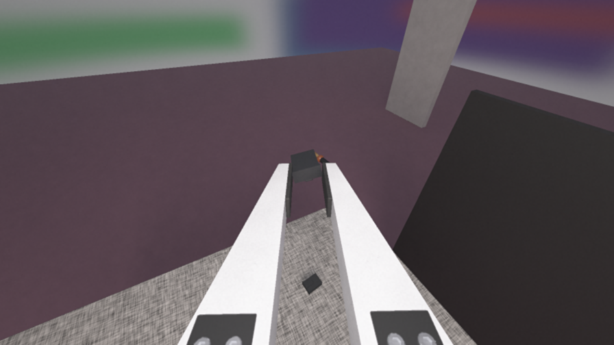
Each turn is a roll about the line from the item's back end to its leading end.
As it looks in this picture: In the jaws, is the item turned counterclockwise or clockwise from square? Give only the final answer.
counterclockwise
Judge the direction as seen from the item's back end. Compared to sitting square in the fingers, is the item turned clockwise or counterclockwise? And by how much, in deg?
counterclockwise, 13°
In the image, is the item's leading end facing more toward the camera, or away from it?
away
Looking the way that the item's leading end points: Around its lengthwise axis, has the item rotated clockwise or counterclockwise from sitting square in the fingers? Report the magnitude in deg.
counterclockwise, 13°
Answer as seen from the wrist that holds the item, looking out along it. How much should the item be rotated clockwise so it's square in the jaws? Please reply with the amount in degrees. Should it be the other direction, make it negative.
13
